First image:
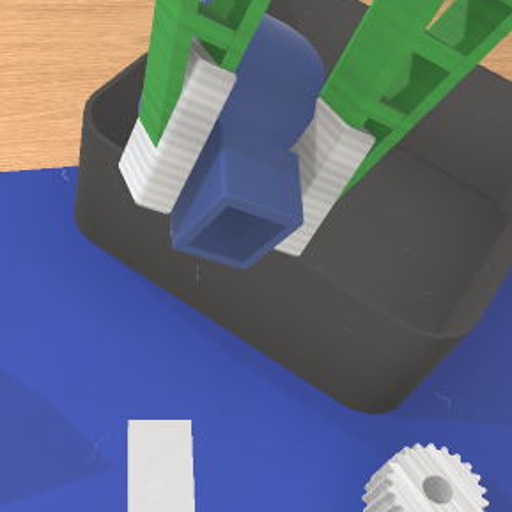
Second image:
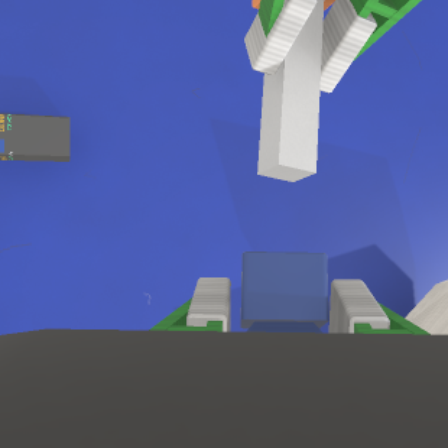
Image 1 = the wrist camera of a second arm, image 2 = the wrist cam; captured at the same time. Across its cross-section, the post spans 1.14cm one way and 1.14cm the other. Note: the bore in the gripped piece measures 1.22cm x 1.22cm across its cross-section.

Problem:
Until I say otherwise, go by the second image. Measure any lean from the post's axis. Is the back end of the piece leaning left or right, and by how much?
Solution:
Right, 3°
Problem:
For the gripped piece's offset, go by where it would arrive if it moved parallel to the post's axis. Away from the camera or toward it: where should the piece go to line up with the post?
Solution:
Away from it
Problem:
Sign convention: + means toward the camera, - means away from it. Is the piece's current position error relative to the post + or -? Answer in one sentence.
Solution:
The error is +.
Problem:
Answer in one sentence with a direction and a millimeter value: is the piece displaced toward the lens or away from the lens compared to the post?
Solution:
It is displaced 25.9 mm toward the lens.
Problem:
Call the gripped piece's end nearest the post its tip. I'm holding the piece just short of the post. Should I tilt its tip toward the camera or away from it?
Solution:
Toward the camera.
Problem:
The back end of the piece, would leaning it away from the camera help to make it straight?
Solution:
Yes
